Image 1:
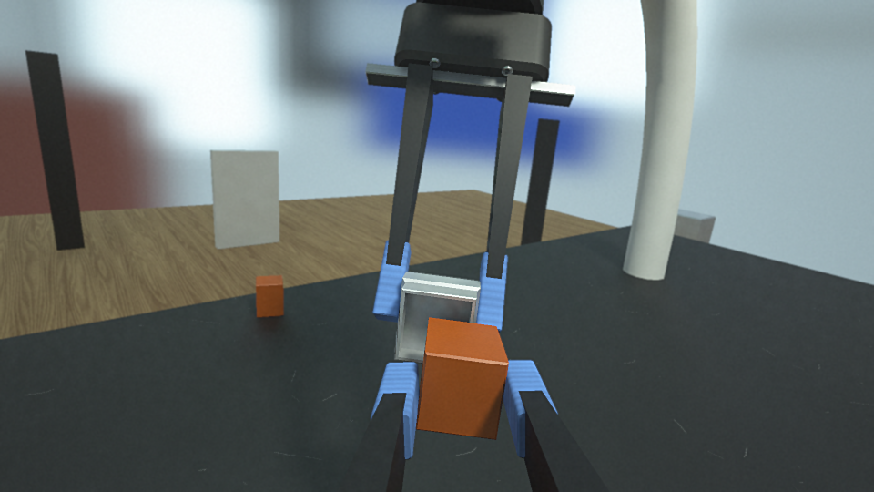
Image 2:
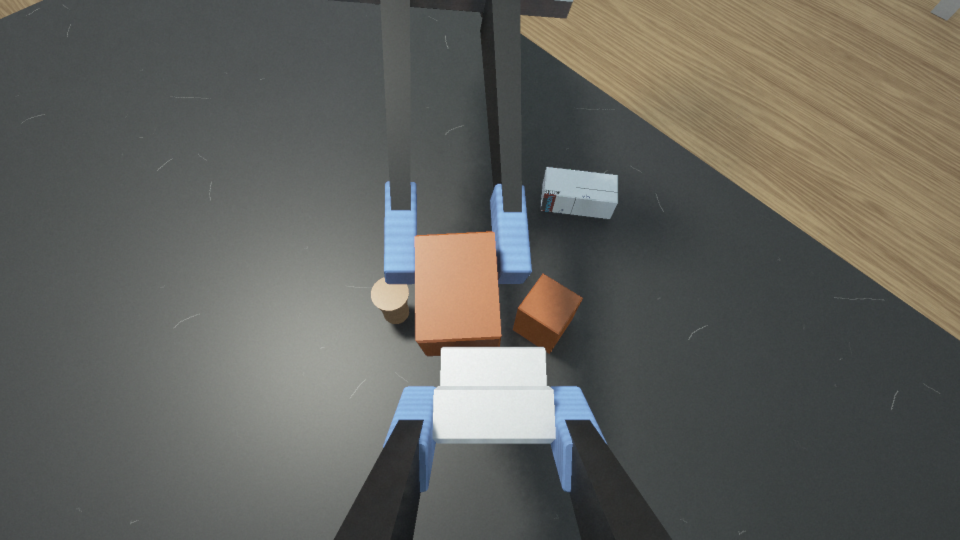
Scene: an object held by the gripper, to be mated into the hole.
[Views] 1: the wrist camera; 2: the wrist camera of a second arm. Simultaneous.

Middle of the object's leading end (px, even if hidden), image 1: [457, 353]
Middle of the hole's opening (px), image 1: [434, 329]
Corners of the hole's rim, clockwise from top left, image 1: [405, 293], [472, 301], [464, 366], [398, 356]
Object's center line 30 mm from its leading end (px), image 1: [460, 392]
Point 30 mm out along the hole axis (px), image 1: [428, 362]
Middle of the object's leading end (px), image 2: [460, 348]
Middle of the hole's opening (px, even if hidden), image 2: [492, 355]
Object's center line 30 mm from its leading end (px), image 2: [457, 255]
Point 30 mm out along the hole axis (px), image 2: [491, 257]
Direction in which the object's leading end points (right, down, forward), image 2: [0.05, 0.94, -0.33]
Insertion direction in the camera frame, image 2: [0.00, 0.95, -0.32]
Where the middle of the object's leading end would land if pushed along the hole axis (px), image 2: [460, 358]
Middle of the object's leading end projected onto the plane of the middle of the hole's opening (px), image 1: [458, 350]
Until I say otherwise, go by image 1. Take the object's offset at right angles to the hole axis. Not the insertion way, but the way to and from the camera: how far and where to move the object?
6.5 mm closer to the camera
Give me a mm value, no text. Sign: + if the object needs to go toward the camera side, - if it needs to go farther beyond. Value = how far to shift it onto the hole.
6.5
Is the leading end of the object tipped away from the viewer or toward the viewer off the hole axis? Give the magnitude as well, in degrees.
Toward, 1°
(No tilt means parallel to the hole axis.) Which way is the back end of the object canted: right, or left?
It's canted right.
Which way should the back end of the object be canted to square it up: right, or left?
It should be canted left.
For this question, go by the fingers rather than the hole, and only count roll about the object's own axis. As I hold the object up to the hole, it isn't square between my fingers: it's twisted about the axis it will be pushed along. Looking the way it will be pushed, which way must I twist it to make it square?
Counterclockwise
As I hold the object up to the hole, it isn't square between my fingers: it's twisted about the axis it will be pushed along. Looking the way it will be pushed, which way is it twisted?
Clockwise
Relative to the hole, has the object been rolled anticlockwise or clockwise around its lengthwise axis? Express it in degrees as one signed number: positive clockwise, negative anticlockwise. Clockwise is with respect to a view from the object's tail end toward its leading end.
1
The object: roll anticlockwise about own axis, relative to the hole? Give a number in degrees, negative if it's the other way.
-1
